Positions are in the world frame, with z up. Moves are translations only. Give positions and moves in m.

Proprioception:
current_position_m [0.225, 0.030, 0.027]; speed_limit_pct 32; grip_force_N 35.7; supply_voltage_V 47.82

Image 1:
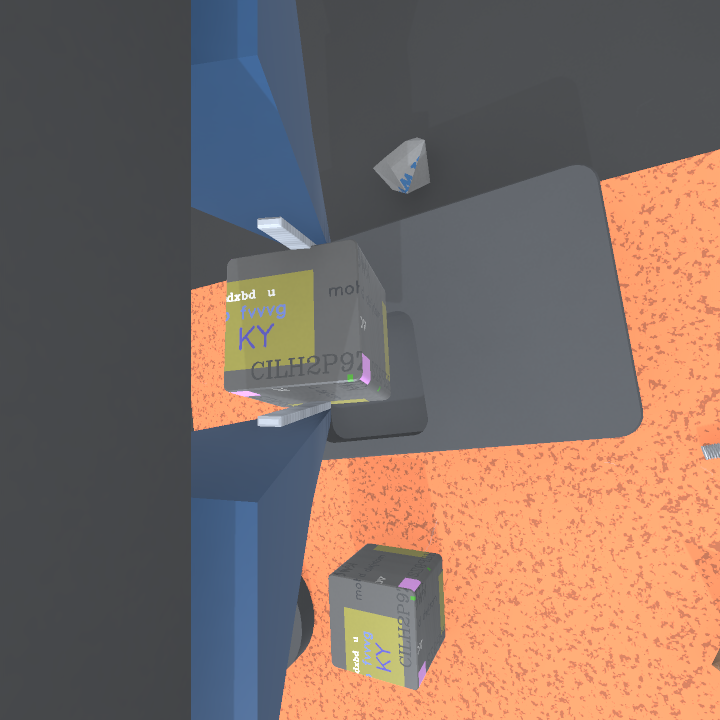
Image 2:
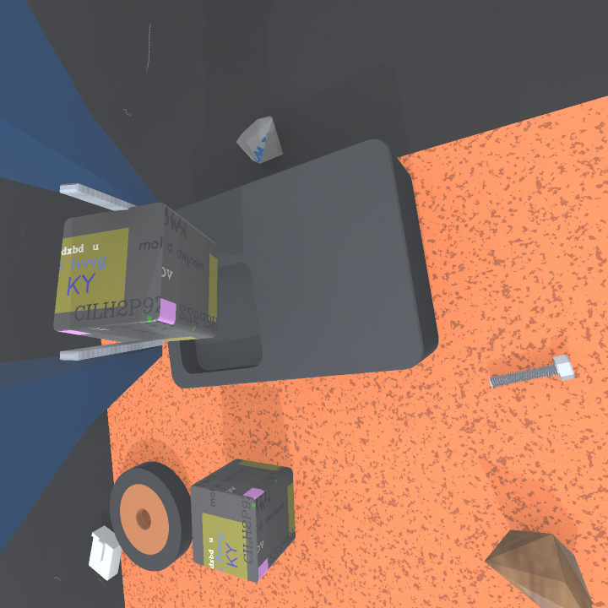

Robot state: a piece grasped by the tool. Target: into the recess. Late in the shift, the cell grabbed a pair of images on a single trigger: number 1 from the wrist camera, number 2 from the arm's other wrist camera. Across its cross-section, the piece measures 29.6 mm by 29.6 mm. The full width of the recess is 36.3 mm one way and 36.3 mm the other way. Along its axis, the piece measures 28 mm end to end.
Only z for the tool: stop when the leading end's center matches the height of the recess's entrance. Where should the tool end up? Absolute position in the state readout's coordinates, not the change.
[0.225, 0.030, 0.006]
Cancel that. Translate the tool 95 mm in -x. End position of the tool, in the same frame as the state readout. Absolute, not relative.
[0.130, 0.030, 0.027]
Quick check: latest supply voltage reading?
47.82 V
